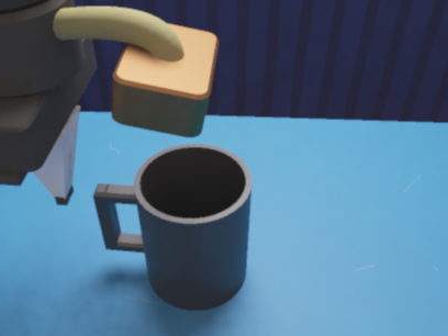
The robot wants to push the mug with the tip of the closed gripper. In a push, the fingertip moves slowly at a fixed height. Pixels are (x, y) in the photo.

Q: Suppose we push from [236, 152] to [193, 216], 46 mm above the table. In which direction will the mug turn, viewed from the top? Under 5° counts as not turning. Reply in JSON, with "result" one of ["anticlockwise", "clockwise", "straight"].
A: {"result": "straight"}
